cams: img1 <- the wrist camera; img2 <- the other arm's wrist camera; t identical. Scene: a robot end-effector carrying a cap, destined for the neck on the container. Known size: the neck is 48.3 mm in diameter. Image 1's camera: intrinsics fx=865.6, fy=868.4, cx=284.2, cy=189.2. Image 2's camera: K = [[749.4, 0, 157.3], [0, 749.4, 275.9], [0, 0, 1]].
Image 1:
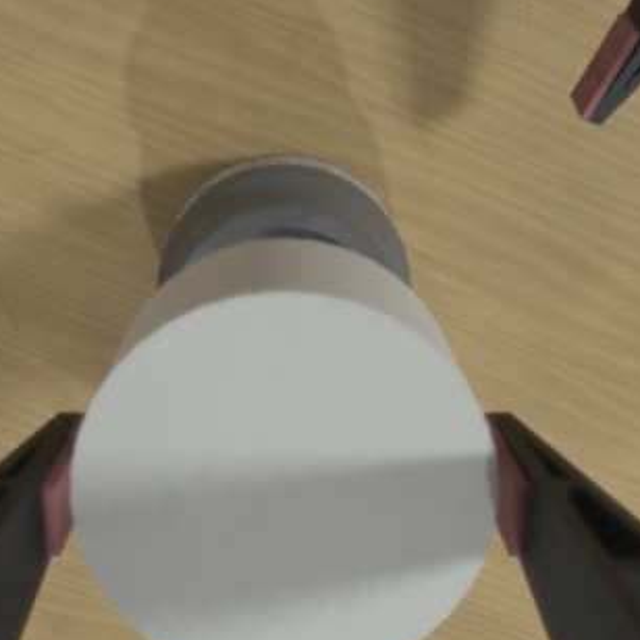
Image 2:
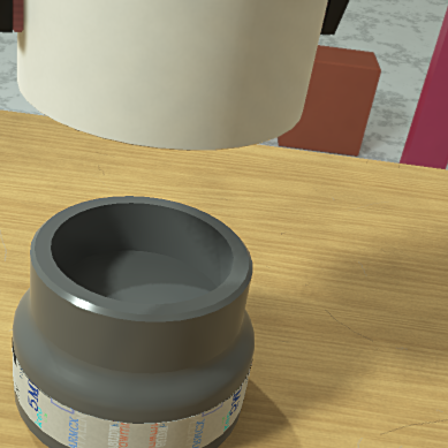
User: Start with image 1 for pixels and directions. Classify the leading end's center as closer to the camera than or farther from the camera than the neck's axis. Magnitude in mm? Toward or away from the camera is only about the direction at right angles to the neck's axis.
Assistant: 0.1 mm closer
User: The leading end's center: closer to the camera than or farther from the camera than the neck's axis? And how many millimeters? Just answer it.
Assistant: 0.1 mm closer
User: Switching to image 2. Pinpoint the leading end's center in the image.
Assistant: (161, 88)
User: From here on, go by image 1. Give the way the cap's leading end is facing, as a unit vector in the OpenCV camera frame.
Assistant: [0.00, -0.19, 0.98]
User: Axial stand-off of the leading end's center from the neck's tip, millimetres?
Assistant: 36.2 mm
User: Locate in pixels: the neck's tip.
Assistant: (285, 326)
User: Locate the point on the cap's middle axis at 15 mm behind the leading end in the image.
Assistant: (284, 454)
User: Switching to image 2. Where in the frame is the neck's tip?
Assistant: (142, 248)
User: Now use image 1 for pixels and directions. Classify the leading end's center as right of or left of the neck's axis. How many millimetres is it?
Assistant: 0.5 mm left
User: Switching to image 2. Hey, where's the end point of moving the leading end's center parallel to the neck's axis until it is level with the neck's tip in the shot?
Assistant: (145, 248)
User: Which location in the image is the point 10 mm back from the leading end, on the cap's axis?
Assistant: (167, 35)
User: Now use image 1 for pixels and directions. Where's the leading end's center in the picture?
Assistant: (284, 406)
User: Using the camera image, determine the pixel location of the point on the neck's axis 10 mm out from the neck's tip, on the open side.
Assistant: (285, 344)
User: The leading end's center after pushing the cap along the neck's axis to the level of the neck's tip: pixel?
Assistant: (283, 325)
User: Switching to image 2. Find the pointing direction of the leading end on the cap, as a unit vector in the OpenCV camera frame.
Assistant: [-0.10, 0.82, 0.57]
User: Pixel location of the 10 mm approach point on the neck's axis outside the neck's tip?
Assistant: (146, 208)
